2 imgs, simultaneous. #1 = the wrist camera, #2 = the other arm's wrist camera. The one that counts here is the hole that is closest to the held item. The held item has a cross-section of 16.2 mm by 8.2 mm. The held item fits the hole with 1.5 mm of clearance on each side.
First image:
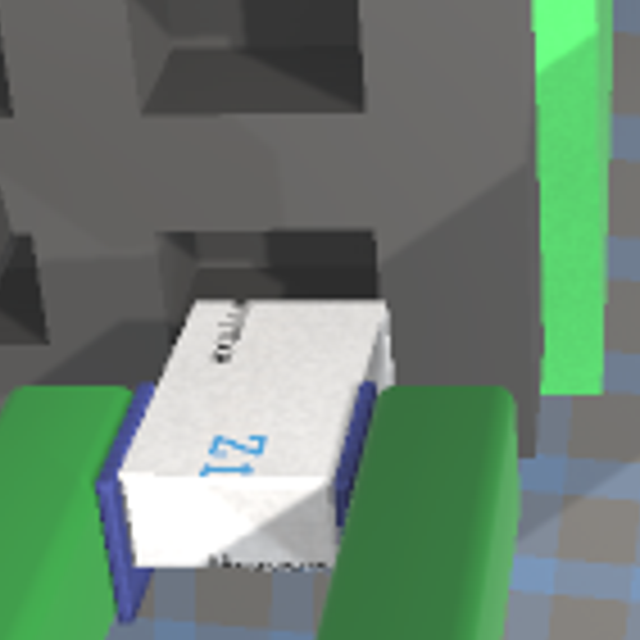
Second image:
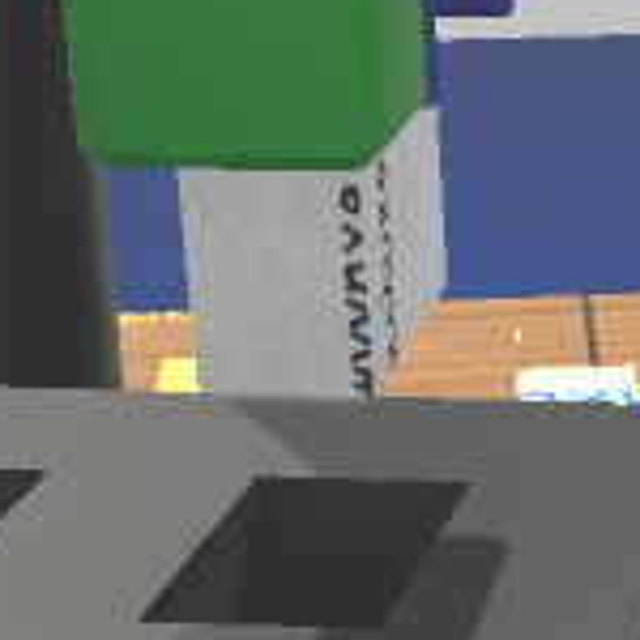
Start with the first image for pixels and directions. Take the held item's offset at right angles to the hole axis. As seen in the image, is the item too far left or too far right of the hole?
Too far right

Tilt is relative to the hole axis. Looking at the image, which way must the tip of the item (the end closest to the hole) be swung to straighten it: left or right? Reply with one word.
left

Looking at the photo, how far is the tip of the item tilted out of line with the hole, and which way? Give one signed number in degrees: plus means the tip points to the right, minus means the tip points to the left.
2°

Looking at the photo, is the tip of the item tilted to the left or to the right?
To the right.
